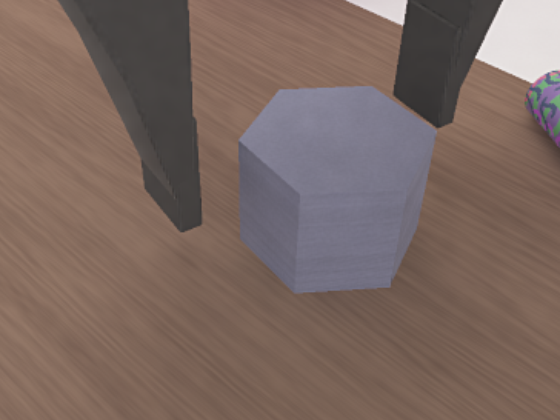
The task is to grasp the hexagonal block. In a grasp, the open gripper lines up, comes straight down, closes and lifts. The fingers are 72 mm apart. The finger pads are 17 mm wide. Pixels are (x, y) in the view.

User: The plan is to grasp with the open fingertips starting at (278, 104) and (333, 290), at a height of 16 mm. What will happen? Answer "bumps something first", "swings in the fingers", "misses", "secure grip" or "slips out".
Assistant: secure grip
